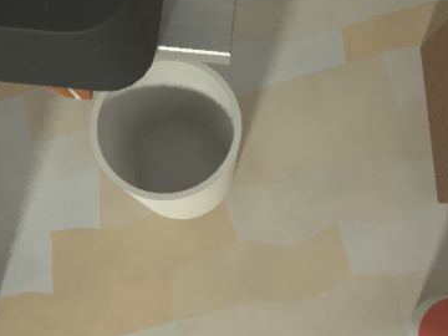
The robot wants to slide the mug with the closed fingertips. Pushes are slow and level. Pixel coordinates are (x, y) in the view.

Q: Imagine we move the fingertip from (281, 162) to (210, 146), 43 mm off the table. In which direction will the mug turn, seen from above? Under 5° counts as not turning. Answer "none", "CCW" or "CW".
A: none
